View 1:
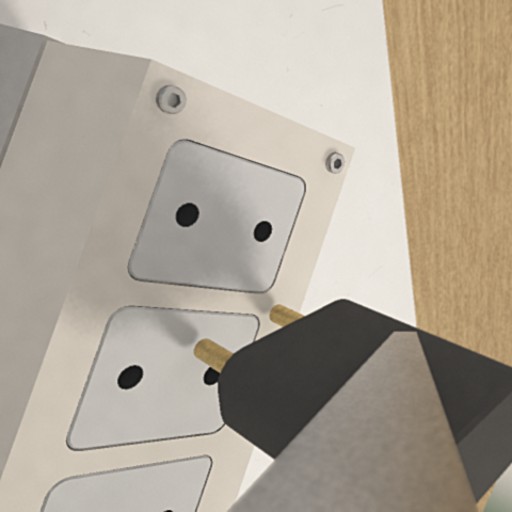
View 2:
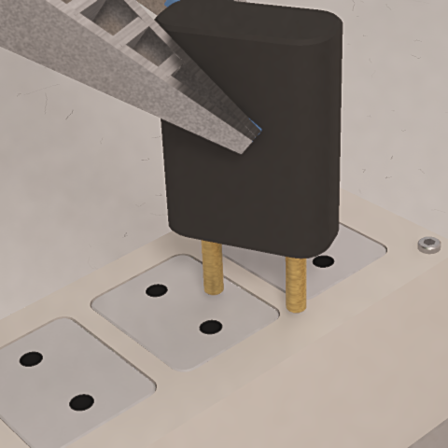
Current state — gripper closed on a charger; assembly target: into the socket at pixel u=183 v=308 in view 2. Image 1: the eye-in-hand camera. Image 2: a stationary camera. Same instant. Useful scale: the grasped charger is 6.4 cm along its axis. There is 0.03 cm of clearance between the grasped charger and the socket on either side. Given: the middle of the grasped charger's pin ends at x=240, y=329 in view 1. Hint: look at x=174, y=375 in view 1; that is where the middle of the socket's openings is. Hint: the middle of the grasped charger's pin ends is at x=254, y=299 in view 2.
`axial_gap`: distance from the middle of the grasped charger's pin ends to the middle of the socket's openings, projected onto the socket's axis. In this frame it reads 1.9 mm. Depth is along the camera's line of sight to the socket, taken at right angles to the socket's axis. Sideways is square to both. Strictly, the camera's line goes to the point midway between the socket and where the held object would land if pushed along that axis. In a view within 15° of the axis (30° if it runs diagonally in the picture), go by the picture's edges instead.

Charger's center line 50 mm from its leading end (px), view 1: x=414, y=422
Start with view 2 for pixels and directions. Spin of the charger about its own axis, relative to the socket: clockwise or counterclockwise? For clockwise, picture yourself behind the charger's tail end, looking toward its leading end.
Counterclockwise
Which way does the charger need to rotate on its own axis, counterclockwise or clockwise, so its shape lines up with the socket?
Clockwise
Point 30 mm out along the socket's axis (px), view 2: x=168, y=190
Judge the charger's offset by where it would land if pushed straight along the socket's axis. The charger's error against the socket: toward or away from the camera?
Toward
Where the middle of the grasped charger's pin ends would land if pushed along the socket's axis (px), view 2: x=255, y=306
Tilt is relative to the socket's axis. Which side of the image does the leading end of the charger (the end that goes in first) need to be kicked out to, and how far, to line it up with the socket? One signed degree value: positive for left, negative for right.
-2.5°
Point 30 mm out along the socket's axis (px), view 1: x=260, y=446
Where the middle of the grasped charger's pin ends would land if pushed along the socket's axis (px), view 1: x=235, y=326
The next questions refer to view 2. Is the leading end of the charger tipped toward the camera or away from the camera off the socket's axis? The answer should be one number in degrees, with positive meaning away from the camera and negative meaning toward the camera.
-1.3
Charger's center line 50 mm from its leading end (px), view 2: x=248, y=86
